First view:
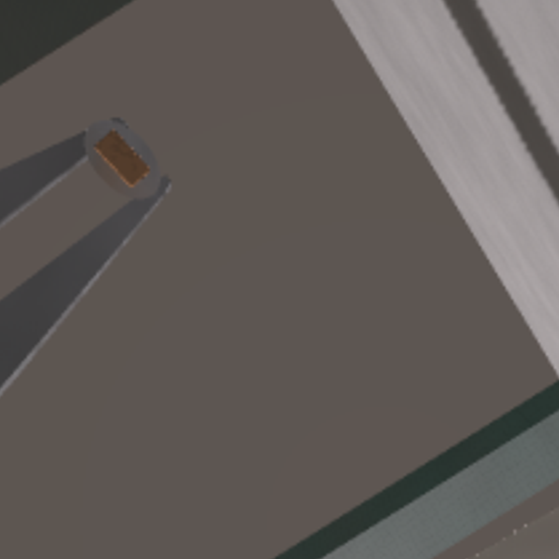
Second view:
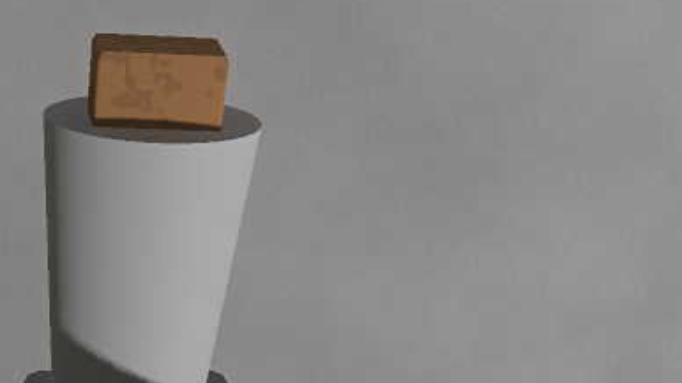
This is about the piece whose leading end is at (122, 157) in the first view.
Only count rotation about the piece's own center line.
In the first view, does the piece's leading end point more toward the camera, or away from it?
toward
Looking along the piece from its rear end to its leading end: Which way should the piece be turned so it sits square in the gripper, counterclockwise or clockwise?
counterclockwise
